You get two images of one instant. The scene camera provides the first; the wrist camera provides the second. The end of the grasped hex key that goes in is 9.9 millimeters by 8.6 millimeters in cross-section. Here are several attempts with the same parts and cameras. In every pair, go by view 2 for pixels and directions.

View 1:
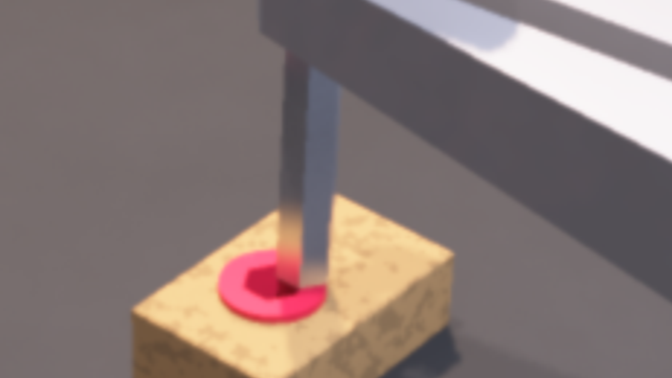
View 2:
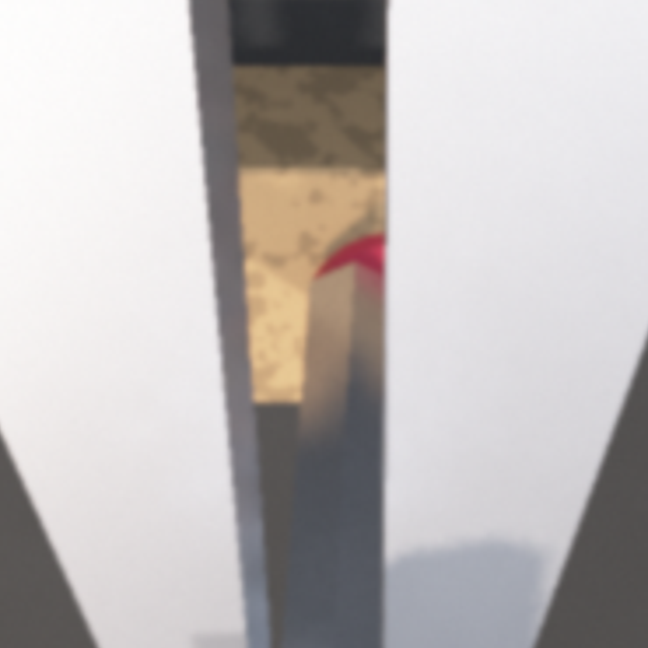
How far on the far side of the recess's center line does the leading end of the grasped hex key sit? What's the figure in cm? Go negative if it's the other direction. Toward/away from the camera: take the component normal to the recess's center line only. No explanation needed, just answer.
-0.30
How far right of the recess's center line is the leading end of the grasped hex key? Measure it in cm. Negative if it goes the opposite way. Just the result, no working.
-0.43
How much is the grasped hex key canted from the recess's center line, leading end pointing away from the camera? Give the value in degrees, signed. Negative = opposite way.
-1.0
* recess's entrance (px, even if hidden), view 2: (400, 316)

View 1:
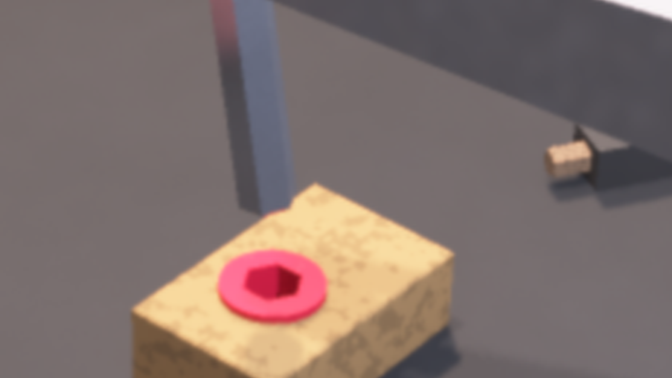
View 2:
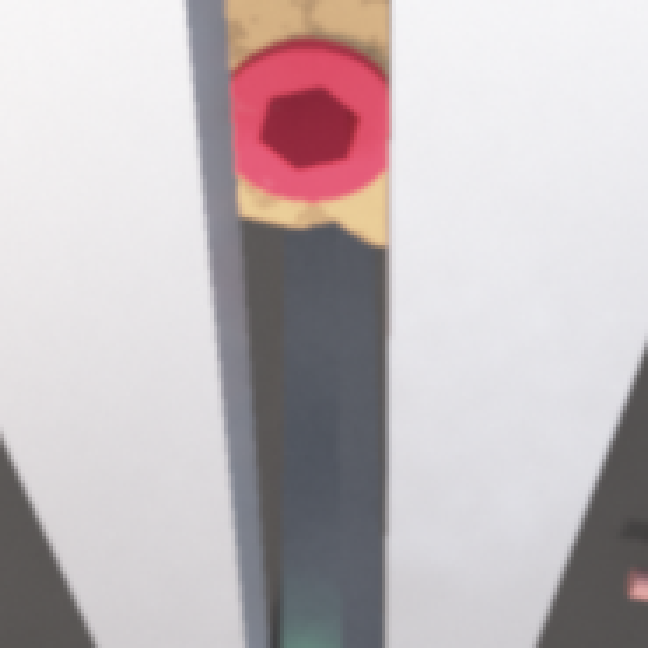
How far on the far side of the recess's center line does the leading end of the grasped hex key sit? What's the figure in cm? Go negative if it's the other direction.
+0.05
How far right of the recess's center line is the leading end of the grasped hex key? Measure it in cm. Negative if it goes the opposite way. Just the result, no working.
+0.15
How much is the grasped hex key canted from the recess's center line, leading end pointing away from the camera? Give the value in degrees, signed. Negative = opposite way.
-7.9
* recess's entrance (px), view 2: (309, 129)

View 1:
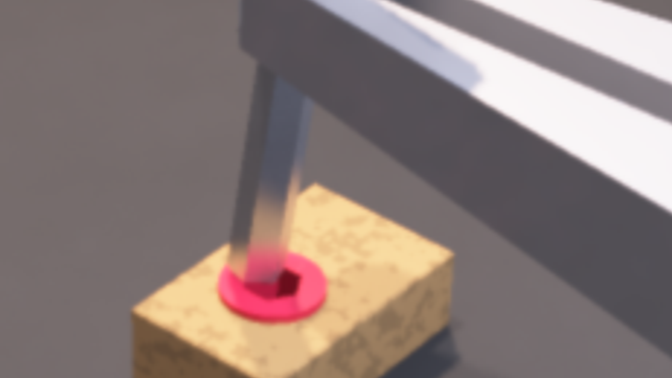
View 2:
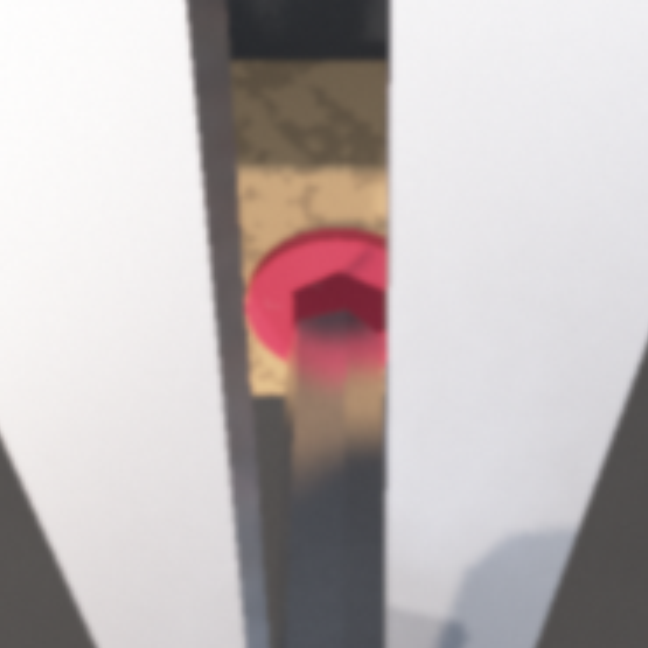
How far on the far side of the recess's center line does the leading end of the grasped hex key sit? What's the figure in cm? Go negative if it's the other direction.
+0.40
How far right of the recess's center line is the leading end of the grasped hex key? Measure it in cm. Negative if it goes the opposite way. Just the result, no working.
-0.04
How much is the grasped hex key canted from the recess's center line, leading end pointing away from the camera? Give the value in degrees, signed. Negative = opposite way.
+7.5
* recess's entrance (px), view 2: (339, 310)

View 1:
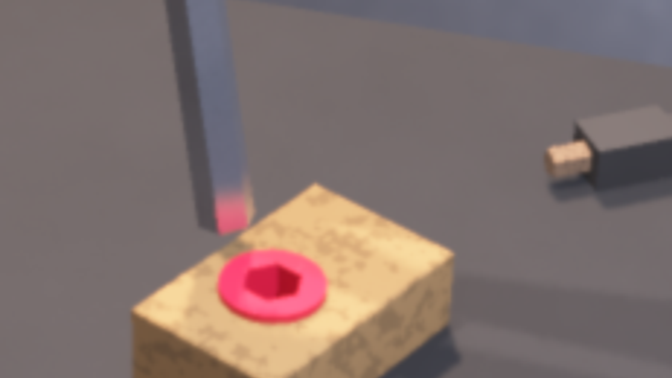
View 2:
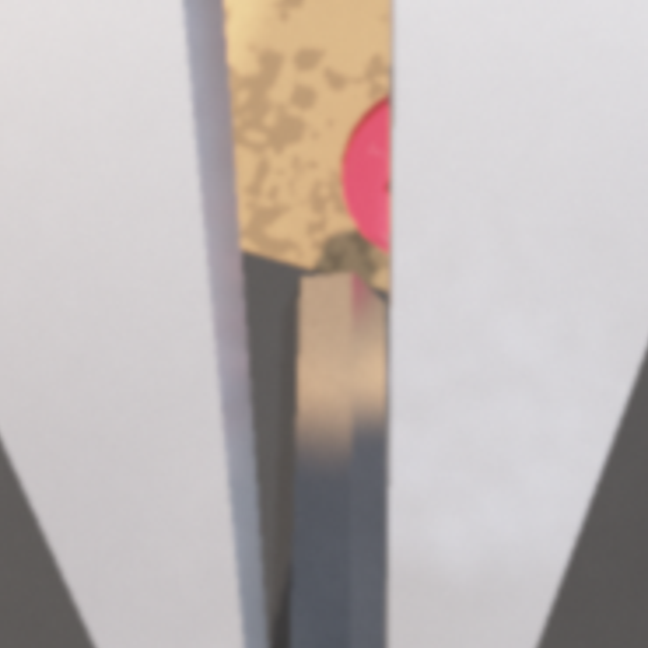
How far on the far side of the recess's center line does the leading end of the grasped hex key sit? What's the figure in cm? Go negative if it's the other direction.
+1.05
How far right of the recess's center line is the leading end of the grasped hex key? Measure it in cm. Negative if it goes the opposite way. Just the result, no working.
-1.13
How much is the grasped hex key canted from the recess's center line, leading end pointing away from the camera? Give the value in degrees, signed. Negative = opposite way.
-9.4
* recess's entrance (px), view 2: (438, 179)
